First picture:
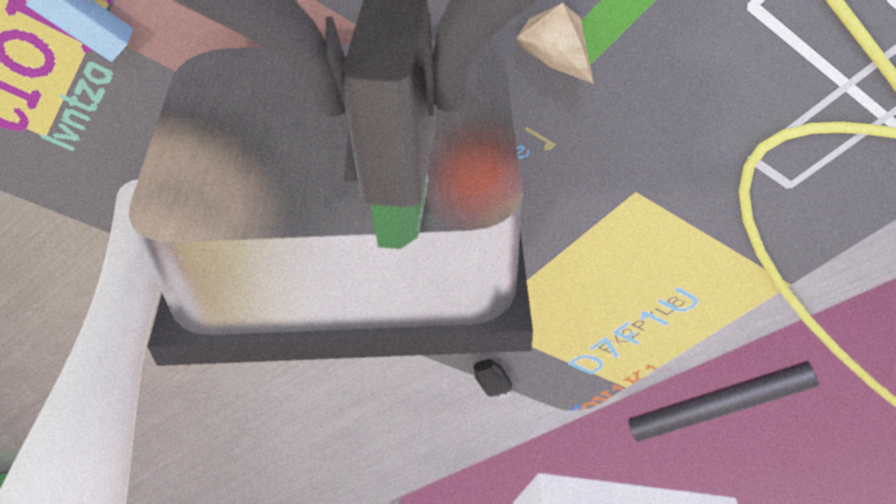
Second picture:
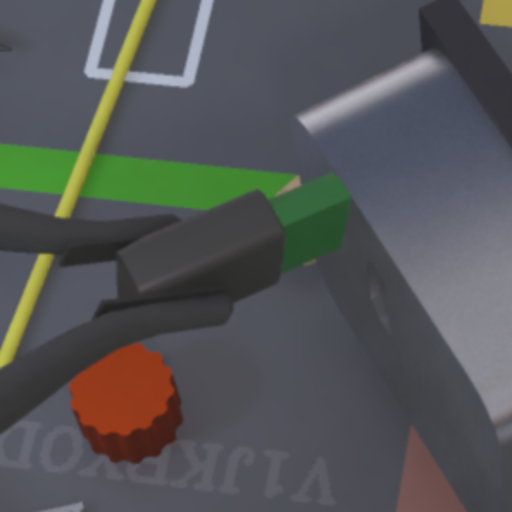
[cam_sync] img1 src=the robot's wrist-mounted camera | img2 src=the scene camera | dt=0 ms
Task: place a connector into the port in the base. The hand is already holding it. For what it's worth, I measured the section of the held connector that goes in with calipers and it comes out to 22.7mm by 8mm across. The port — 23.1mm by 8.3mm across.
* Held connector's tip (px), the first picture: [405, 207]
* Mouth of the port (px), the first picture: [364, 147]
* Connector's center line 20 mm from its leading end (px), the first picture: [398, 141]
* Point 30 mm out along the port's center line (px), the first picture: [349, 36]
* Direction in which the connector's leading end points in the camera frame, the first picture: [0.02, 0.59, 0.81]
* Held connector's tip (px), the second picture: [337, 206]
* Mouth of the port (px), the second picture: [378, 294]
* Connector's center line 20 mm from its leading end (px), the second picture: [248, 245]
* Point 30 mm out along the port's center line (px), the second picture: [250, 359]
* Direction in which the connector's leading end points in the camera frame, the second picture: [0.87, -0.41, 0.28]
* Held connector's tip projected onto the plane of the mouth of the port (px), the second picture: [347, 201]
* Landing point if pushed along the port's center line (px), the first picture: [405, 214]
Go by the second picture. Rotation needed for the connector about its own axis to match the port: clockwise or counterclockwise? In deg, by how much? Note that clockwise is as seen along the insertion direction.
9 degrees counterclockwise
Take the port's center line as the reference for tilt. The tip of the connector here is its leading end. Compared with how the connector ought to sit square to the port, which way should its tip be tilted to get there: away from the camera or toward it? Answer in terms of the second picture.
Toward it
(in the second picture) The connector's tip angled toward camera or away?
away
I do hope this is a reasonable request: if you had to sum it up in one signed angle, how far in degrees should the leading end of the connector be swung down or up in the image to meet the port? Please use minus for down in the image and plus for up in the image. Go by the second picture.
+3°
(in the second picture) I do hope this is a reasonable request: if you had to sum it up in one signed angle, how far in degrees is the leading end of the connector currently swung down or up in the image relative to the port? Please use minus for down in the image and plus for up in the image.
-3°
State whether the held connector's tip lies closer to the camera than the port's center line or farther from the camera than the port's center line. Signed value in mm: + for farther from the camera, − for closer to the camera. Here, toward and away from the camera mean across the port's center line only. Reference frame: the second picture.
-15
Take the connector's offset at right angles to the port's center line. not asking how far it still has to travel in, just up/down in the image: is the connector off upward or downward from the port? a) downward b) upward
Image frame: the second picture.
b
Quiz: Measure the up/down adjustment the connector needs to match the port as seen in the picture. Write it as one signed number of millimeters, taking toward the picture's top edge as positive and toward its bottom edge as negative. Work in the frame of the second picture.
-20 mm
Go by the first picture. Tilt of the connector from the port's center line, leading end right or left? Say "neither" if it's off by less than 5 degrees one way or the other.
neither
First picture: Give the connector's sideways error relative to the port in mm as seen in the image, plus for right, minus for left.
+8 mm
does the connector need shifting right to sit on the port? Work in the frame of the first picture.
no
